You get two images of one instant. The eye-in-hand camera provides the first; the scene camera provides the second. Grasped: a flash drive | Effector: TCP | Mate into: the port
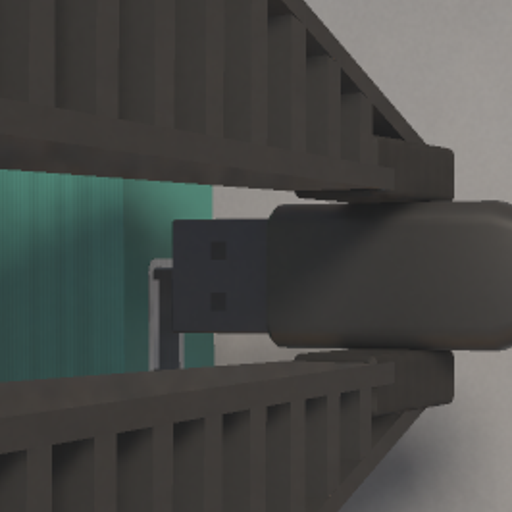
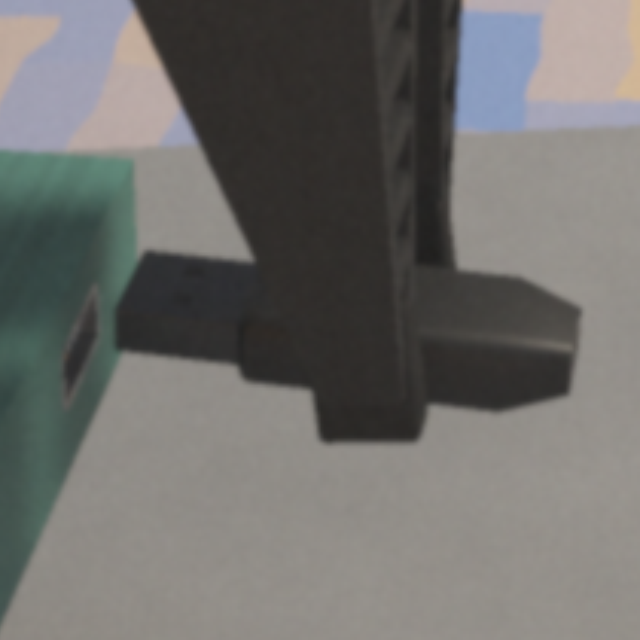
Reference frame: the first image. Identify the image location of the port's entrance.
(166, 324)
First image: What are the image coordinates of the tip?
(181, 276)
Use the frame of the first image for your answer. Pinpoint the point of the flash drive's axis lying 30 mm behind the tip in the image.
(445, 275)
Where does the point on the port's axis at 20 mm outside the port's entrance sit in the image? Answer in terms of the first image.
(331, 322)
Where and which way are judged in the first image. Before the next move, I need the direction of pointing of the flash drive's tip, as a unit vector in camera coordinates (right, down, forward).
[-0.95, 0.01, 0.30]
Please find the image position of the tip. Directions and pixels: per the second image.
(128, 299)
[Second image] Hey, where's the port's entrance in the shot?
(80, 346)
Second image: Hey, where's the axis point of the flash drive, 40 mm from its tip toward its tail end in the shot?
(553, 348)
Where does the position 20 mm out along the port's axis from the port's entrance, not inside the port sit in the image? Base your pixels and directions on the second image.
(292, 363)
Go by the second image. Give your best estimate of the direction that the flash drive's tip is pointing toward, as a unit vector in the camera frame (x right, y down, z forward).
[-0.98, -0.11, 0.17]
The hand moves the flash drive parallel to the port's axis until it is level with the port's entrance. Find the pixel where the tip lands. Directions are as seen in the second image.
(92, 296)
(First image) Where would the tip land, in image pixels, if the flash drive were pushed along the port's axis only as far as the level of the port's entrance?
(153, 276)
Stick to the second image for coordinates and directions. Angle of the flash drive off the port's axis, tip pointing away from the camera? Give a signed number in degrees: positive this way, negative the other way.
0
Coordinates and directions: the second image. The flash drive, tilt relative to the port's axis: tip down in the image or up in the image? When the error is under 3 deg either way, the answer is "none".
none
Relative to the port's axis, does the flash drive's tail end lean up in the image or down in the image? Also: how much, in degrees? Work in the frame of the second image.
down, 2 deg
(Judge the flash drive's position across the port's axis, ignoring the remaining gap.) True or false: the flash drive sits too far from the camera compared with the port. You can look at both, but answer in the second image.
True
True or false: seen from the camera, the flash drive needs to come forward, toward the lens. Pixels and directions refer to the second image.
True
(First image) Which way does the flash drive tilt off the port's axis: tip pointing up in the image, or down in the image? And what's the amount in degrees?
up, 1 deg
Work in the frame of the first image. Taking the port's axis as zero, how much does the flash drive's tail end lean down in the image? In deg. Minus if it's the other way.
1
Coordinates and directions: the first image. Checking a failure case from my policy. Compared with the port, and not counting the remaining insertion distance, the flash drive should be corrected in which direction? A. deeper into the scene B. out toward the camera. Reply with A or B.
A
